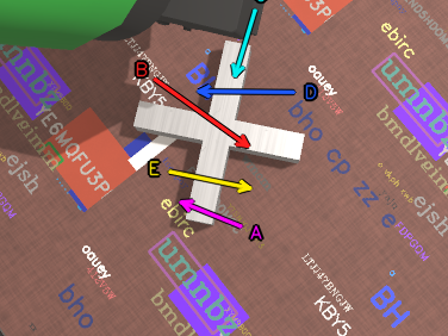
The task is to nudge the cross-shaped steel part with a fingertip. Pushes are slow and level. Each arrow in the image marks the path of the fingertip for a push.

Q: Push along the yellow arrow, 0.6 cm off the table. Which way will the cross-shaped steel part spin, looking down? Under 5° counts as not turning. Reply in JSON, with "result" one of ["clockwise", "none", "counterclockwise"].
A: {"result": "counterclockwise"}
